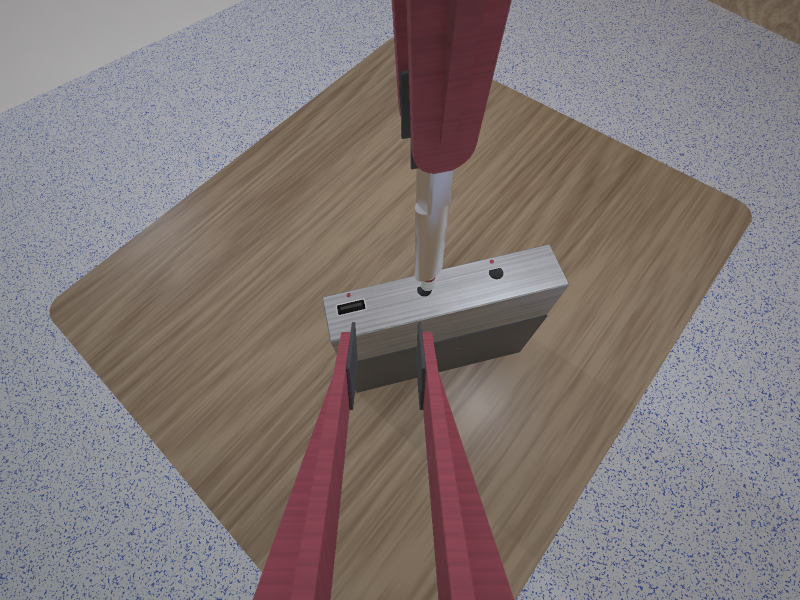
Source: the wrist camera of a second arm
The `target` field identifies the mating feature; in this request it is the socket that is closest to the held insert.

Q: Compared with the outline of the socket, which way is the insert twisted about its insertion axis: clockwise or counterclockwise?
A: It's twisted counterclockwise.
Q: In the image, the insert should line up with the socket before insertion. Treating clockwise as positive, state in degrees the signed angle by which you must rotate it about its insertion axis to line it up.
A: +22°
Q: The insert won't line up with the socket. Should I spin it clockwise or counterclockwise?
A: Spin it 22° clockwise.
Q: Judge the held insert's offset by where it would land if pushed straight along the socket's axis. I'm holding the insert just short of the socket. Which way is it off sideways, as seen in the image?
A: Right.
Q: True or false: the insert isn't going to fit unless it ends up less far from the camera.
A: False
